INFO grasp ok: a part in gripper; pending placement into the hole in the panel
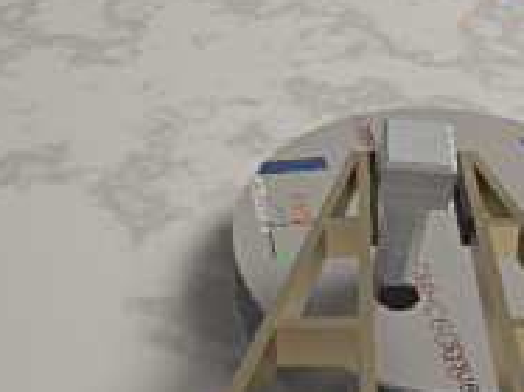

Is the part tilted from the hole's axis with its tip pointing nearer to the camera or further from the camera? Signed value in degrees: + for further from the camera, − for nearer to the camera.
7

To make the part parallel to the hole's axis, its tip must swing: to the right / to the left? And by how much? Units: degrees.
right, 5°

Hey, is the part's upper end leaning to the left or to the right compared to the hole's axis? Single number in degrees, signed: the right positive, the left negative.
5

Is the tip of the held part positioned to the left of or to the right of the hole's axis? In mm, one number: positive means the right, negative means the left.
-1.7

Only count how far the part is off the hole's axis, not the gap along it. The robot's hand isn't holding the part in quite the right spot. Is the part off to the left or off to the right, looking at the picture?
It's off to the left.

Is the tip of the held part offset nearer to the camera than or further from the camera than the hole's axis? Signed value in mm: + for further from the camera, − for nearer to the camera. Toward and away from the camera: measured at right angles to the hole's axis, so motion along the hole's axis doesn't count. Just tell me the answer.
4.0

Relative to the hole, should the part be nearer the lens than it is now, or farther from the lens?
Nearer

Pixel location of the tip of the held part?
[392, 268]

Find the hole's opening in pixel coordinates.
[397, 295]

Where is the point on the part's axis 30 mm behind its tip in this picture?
[413, 168]

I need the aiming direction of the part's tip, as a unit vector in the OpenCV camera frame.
[-0.10, 0.72, 0.68]

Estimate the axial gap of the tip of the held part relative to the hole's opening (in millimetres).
4.0 mm

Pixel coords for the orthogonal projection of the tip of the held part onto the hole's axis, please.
[399, 281]

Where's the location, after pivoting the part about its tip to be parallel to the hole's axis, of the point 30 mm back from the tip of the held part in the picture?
[402, 155]

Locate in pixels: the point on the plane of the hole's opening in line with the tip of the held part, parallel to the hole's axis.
[391, 281]

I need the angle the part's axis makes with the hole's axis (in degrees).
9°
